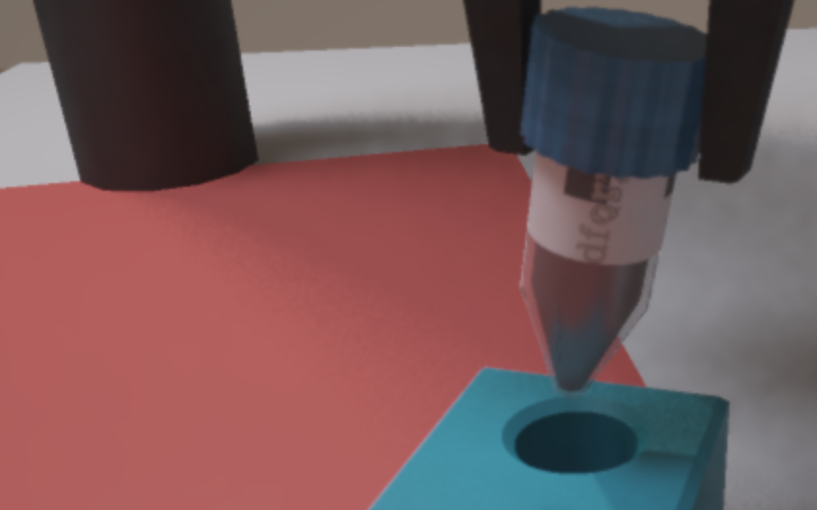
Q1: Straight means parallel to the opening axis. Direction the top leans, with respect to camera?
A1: Toward the camera.
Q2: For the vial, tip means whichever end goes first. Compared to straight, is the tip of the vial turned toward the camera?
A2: No
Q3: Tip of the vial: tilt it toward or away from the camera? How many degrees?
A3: Toward, 4.8°
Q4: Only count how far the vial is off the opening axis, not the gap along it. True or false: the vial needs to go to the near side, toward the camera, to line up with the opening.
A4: False
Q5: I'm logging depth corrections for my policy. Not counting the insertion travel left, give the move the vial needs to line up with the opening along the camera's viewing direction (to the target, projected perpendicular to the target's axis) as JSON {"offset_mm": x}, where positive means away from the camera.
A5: {"offset_mm": 2}
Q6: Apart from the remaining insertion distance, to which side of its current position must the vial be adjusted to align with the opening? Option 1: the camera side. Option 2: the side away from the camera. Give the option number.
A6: 2
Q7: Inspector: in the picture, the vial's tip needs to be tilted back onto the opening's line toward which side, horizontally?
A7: Right
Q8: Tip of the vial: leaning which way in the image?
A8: Left
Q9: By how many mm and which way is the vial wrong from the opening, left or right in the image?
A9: 1 mm left
